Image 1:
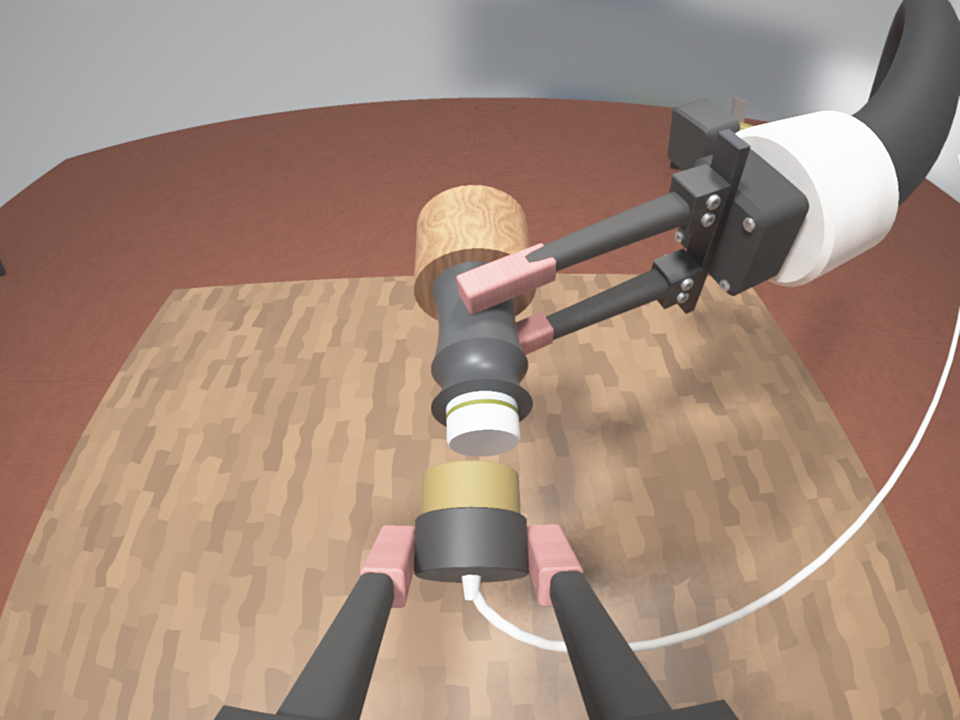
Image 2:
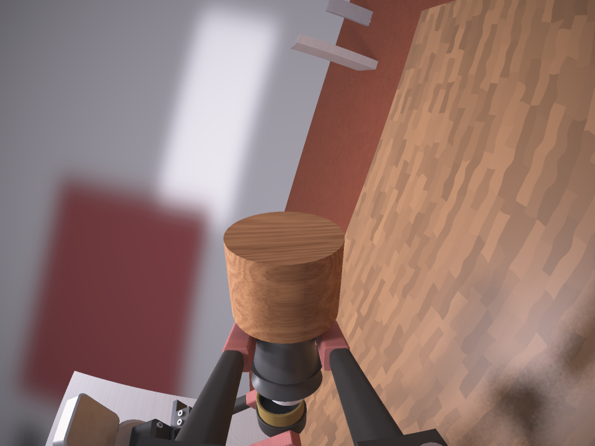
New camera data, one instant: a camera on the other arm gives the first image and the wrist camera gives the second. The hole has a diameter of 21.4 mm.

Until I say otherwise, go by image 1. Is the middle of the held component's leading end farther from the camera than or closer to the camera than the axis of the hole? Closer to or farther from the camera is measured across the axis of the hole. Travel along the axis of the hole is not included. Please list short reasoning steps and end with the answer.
Image 1: tip at [483, 443], hole at [470, 476]
Image 2: tip at [287, 390], hole at [279, 396]
Let g be the gap along the axis, d the offset away from image 1's camera, and s the offset to the right in image 1
s ≈ 3.8 mm
In image 1 it looks 9.4 mm out along the axis: 0.95 g - 0.32 d = 9.4
In image 2 it looks 4.0 mm across the axis (right is positive): 1.0 d + 0.03 s = 4.0
Solving: g = 11.2 mm, d = 3.9 mm
Answer: Farther
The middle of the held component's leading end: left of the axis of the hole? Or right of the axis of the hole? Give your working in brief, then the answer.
Tip at [483, 443], hole at [470, 476]
Gap along the axis ≈ 11.2 mm
Pushed straight in, it lands at [484, 480]
Its miss has a component of 14.0 px right
Scale that way ≈ 3.67 px/mm
Offset = 14.0 / 3.67 = 3.8 mm
Answer: Right
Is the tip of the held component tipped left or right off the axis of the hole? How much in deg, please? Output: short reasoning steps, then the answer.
Tip at [483, 443]
50 mm back along its center line: [476, 305]
If it were straight, that would be at [481, 303]
The difference has a component of 5.3 px left
At about 2.98 px/mm, that's 5.3 / 2.98 = 1.8 mm
Its back end leans asin(1.8 / 50) = 2° that way, so its tip points right
Answer: 2° right
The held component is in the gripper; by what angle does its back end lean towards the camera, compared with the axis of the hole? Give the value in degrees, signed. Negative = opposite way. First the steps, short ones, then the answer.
Tip at [483, 443]
50 mm back along its center line: [476, 305]
If it were straight, that would be at [481, 303]
The difference has a component of 1.7 px farther from the camera
At about 1.82 px/mm, that's 1.7 / 1.82 = 0.9 mm
Its back end leans asin(0.9 / 50) = 1° that way, so its tip points closer to the camera
Answer: -1
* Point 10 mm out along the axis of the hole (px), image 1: [470, 442]
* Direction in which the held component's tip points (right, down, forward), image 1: [0.06, 0.84, -0.54]
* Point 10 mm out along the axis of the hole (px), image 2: [279, 386]
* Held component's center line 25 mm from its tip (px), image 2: [286, 358]
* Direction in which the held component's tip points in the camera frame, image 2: [-0.01, 0.92, 0.40]
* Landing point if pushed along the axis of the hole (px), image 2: [288, 401]
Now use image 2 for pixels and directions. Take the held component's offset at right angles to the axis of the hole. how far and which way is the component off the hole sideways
4.1 mm right
